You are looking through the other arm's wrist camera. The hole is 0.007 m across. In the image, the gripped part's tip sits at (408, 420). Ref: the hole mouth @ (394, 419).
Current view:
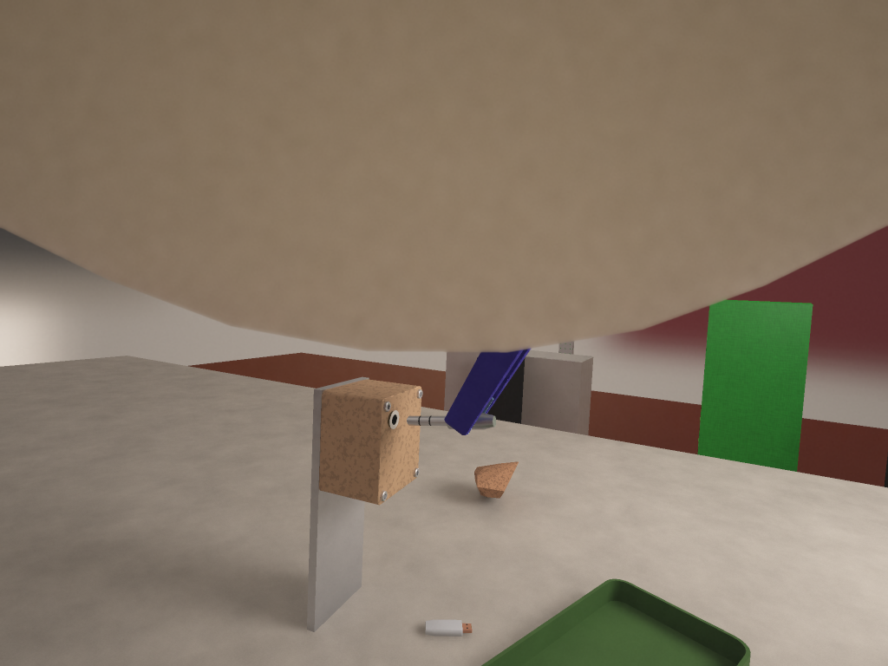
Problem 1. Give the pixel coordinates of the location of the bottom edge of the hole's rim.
(393, 424)

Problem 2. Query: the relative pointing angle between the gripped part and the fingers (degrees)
53.2°

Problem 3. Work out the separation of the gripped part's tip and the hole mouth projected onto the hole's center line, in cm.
1.08 cm

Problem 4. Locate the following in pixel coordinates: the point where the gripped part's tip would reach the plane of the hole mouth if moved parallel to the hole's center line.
(393, 418)

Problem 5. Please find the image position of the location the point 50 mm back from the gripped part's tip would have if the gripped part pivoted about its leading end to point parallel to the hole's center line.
(479, 432)

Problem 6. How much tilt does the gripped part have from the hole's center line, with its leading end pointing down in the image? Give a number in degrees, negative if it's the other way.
7.6

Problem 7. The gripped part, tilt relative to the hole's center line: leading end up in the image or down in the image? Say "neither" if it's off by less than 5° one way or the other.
down

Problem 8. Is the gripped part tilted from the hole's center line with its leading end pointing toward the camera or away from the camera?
away

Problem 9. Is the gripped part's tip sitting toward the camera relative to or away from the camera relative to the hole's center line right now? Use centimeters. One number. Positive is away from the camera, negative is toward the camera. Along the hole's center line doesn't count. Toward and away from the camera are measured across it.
-0.11

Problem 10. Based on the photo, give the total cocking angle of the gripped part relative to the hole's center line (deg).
8.1°
